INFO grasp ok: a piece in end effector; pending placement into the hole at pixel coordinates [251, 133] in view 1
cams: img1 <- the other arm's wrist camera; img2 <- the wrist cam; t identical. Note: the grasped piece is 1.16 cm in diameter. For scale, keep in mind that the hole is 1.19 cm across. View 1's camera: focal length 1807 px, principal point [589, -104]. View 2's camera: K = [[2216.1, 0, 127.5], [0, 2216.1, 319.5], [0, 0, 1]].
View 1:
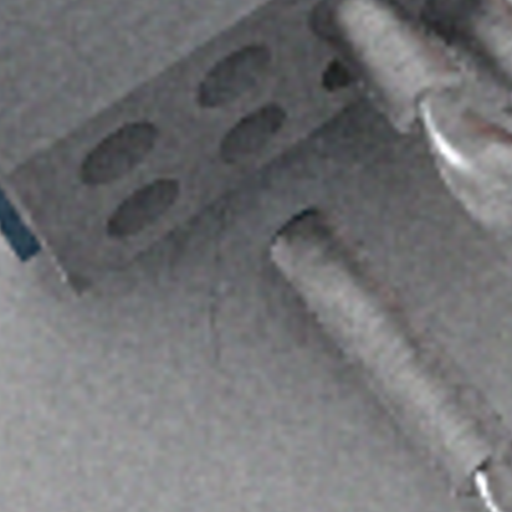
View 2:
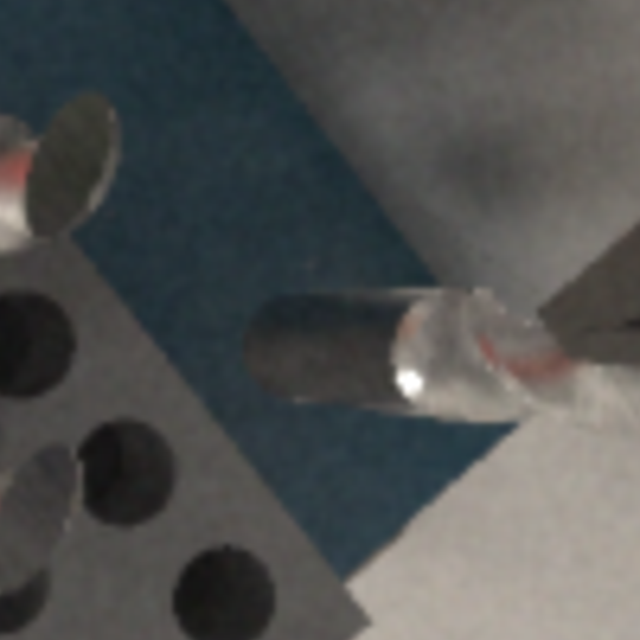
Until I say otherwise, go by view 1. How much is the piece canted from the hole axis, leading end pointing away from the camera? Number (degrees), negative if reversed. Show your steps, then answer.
If it were straight, the piece would be seen about 68° from end-on
It's seen about 69° from end-on
Its back end leans 69 - 68 = 1° further from the camera, so its leading end points nearer to the camera
Final answer: -1
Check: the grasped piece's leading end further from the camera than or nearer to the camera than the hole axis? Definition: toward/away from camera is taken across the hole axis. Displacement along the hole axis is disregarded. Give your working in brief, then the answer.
View 1: leading end at [298, 227], hole at [251, 133]
View 2: leading end at [290, 347], hole at [124, 473]
Let g be the gap along the axis, d the offset away from view 1's camera, and s the offset to the right in view 1
s ≈ -3.2 mm
In view 1 it looks 15.6 mm out along the axis: 0.91 g + 0.42 d = 15.6
In view 2 it looks -18.2 mm across the axis (down is positive): -0.91 d - 0.42 s = -18.2
Solving: g = 7.2 mm, d = 21.5 mm
Final answer: Further
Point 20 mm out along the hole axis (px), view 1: [333, 235]
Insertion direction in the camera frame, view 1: [-0.64, -0.65, 0.40]
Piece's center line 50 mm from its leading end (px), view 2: [472, 354]
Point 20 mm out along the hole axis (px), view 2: [169, 487]
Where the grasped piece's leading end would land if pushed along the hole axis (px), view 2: [271, 346]
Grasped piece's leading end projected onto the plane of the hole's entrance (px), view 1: [271, 193]
